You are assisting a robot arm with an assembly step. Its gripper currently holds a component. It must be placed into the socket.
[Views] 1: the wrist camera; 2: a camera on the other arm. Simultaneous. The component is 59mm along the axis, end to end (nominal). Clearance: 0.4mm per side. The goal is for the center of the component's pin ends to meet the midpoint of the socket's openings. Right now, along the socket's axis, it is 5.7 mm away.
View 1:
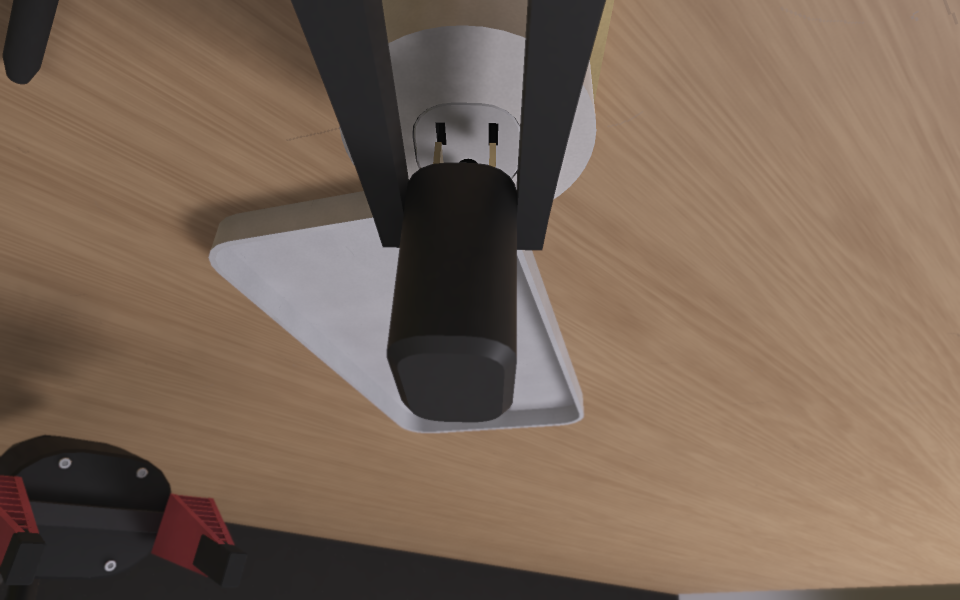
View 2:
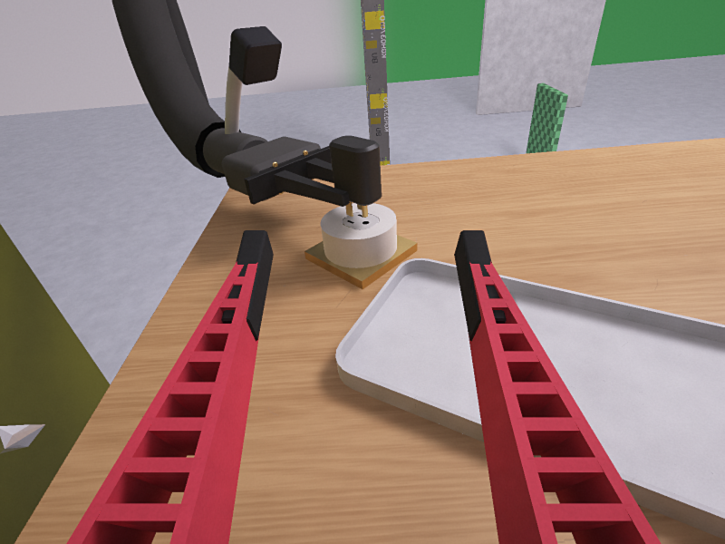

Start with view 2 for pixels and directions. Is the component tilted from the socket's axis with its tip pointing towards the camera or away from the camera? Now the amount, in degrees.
0 degrees
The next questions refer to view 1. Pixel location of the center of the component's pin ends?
(466, 166)
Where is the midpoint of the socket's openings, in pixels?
(467, 149)
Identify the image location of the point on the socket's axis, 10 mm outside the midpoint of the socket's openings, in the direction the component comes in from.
(466, 179)
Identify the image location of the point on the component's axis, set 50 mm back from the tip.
(456, 350)
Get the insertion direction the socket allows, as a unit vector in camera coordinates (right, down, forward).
[0.03, -0.86, 0.52]
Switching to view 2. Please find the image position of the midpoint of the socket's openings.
(360, 220)
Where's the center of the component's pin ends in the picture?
(359, 214)
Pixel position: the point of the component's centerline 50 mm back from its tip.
(354, 153)
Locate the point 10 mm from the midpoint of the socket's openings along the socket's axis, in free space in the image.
(359, 209)
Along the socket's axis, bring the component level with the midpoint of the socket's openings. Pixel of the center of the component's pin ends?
(360, 220)
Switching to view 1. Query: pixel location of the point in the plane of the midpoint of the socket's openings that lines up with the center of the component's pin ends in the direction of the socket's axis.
(467, 149)
